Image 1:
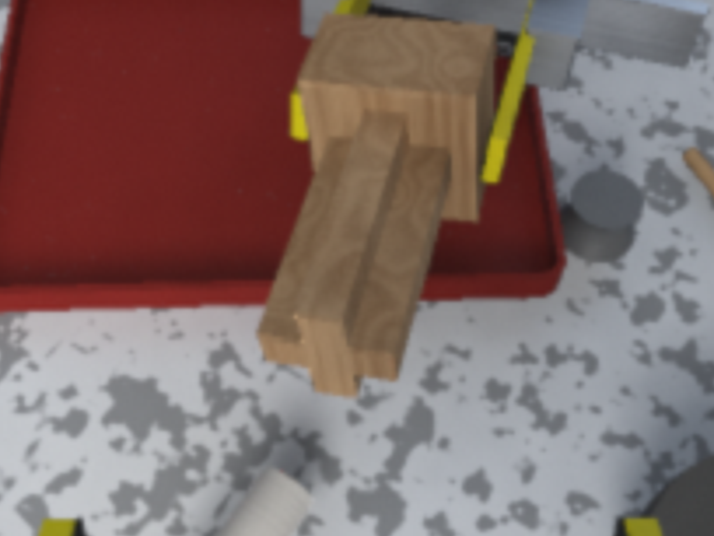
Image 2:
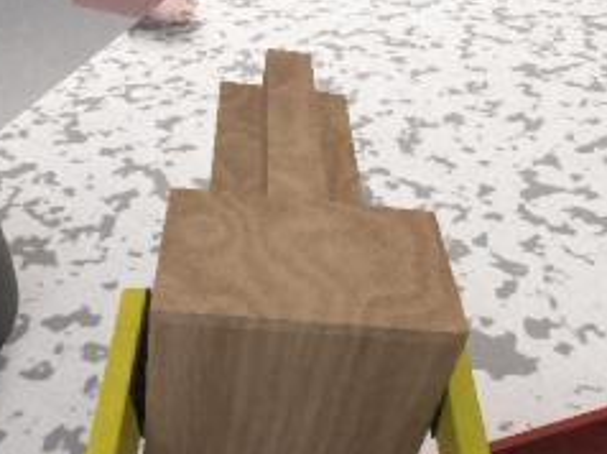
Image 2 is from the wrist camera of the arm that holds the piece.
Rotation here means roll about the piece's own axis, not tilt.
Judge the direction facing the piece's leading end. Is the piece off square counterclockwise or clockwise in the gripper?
counterclockwise

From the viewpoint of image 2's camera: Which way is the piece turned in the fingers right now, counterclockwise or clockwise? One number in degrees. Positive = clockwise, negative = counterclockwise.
8

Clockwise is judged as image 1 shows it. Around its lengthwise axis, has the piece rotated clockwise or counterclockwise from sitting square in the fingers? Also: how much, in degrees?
8° counterclockwise
